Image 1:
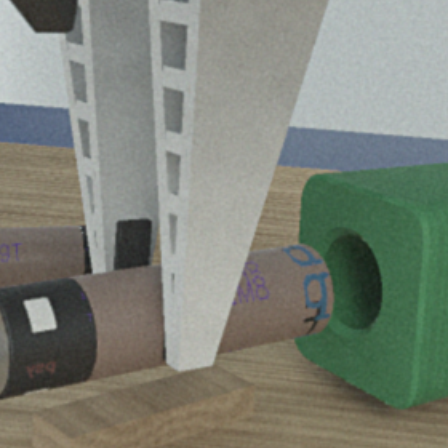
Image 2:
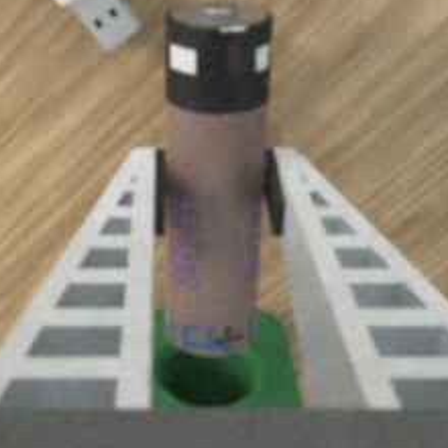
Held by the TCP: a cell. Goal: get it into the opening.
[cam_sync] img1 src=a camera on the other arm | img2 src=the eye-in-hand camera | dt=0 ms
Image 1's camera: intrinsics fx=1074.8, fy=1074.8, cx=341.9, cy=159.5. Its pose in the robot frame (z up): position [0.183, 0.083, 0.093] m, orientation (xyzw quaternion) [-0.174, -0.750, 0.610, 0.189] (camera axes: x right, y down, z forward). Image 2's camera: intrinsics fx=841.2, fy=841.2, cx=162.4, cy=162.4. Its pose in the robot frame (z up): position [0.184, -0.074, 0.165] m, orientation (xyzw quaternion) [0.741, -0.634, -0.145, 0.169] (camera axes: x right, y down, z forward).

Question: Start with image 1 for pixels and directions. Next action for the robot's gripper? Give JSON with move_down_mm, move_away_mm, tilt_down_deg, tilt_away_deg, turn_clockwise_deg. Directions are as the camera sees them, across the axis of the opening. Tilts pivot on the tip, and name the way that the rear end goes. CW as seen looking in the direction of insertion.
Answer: {"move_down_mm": 0.1, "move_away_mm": -0.2, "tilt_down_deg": 0, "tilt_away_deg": 0, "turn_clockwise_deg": 0}

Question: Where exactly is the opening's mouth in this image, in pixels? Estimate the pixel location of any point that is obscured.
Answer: (345, 283)

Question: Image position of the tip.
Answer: (306, 289)

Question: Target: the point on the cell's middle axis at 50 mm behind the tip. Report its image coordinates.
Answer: (74, 329)

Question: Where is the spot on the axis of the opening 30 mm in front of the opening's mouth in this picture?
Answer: (222, 303)

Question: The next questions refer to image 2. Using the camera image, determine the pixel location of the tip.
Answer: (210, 329)

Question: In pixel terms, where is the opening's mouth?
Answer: (208, 368)

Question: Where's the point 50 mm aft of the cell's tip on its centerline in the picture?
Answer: (216, 96)

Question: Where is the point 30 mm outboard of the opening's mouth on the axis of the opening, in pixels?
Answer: (211, 243)

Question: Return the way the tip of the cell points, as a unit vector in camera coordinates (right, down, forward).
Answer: [0.00, 0.90, 0.43]

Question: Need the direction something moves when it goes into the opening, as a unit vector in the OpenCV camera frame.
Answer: [0.00, 0.90, 0.43]

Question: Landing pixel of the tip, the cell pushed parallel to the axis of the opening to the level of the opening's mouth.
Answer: (209, 368)

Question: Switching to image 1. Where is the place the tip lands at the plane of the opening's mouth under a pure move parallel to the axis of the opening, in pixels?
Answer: (345, 282)
